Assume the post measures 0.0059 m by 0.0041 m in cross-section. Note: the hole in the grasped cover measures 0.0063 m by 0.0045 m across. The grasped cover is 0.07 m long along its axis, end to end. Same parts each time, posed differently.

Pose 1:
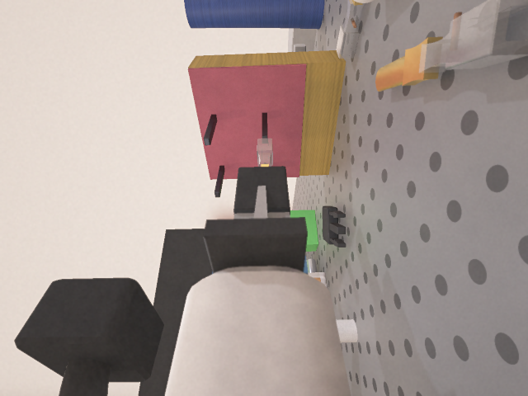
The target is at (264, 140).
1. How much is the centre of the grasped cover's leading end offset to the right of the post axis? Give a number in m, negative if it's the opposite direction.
0.000
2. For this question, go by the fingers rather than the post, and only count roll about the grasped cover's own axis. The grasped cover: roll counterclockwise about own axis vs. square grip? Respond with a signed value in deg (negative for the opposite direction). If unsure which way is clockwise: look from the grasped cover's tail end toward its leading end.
0.0
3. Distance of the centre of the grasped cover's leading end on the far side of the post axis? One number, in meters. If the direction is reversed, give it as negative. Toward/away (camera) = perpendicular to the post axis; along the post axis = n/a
0.000
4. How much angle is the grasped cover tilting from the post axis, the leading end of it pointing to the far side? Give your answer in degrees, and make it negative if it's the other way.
0.0
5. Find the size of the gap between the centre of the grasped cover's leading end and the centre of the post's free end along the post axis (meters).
0.007 m

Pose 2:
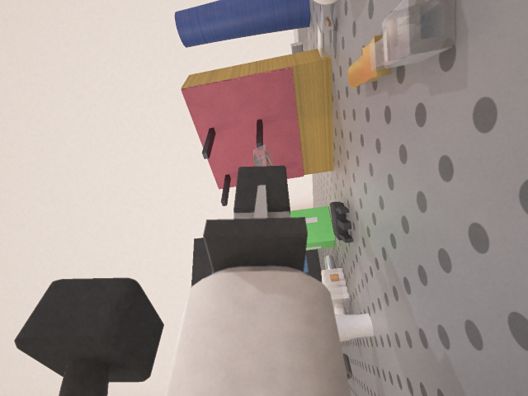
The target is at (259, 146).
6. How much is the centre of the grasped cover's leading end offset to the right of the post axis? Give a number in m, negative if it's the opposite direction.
0.002
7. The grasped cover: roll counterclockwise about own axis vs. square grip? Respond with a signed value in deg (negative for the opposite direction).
25.6
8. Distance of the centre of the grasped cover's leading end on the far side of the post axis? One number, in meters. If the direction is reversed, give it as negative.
0.000
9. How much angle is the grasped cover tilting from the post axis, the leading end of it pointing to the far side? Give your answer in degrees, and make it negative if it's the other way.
6.1
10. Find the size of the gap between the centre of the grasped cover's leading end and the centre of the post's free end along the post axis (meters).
0.010 m

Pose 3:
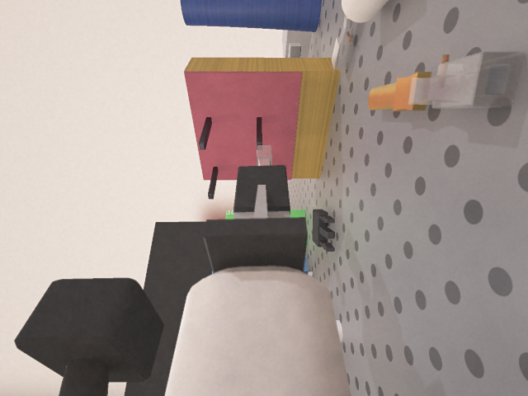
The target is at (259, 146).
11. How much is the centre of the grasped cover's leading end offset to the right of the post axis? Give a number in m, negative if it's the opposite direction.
0.003
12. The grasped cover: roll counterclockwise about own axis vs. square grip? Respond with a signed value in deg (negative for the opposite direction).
0.0
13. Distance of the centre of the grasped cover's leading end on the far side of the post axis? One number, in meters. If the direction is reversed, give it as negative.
0.000
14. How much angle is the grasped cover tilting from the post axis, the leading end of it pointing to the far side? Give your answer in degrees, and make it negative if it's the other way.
7.1
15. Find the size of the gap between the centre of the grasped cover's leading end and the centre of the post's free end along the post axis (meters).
0.008 m

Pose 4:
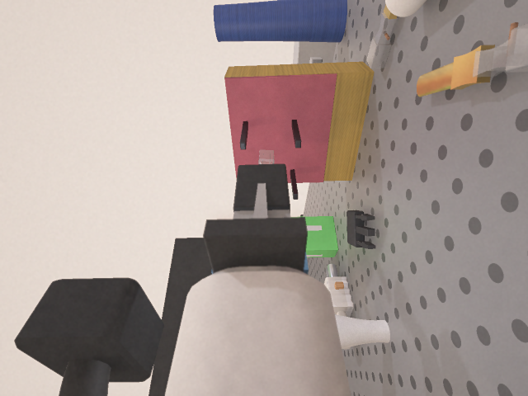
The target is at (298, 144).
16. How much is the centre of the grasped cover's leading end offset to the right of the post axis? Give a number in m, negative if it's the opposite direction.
-0.023
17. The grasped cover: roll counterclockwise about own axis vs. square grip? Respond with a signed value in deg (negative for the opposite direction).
-4.0
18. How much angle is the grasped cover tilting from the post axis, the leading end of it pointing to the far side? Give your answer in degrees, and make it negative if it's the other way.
6.9
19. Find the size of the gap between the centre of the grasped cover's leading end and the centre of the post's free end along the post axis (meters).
0.014 m

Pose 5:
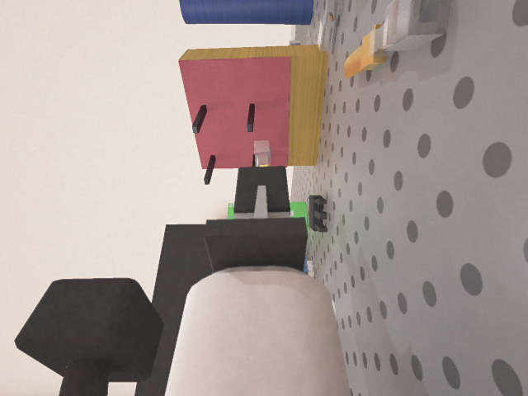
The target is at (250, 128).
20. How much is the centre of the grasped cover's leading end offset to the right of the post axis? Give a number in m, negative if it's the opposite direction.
0.009
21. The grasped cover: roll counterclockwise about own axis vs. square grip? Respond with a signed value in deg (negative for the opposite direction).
-0.1
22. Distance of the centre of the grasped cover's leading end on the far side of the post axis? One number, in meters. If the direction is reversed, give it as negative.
0.002
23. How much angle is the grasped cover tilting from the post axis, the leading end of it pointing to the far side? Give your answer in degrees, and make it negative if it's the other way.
2.1
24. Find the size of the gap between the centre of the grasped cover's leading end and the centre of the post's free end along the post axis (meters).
0.022 m

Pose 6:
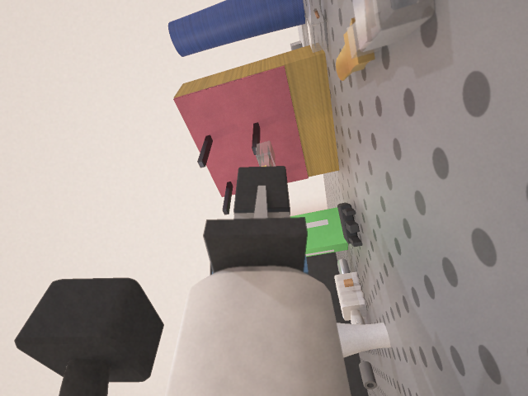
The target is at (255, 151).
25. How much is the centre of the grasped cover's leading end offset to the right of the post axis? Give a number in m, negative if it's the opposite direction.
0.007
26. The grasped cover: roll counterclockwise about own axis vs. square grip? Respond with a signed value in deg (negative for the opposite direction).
15.8
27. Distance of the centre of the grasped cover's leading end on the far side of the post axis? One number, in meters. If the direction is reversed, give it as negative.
-0.002
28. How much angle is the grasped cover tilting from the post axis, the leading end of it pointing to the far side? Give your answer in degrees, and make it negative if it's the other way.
2.0
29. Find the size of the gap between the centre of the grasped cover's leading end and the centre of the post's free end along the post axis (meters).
0.000 m

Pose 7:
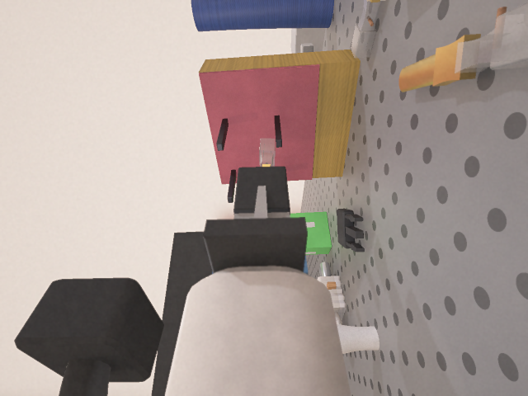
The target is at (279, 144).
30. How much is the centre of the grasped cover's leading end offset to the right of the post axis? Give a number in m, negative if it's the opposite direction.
-0.008
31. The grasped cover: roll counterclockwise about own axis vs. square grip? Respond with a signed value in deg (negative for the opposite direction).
-2.5
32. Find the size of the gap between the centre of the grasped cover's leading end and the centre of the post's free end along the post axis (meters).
0.002 m

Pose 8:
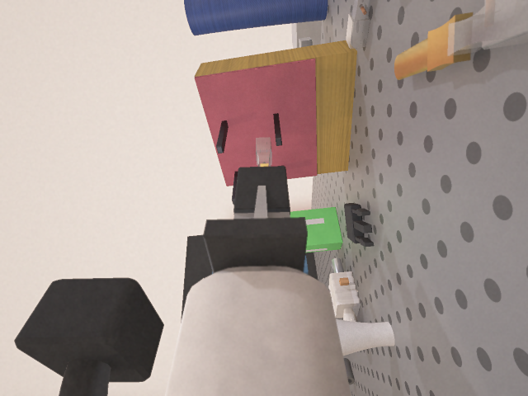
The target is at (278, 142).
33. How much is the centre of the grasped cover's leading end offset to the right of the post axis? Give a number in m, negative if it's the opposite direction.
-0.010
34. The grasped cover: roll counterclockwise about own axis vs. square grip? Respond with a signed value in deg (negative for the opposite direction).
0.0
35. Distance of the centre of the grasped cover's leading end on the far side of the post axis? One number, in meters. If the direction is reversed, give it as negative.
0.001
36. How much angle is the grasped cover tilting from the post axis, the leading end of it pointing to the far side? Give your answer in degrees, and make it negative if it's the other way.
-0.5
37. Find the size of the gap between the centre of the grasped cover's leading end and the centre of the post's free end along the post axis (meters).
0.000 m
